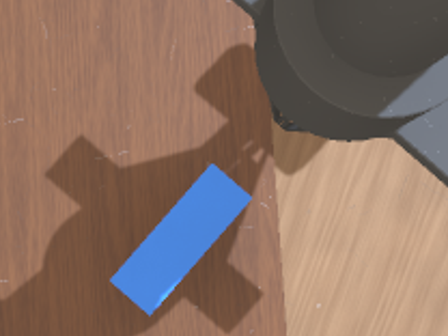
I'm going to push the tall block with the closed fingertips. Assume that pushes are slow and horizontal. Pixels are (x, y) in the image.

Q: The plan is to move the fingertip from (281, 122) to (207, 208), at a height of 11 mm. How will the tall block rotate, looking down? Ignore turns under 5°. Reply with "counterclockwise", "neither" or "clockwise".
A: neither
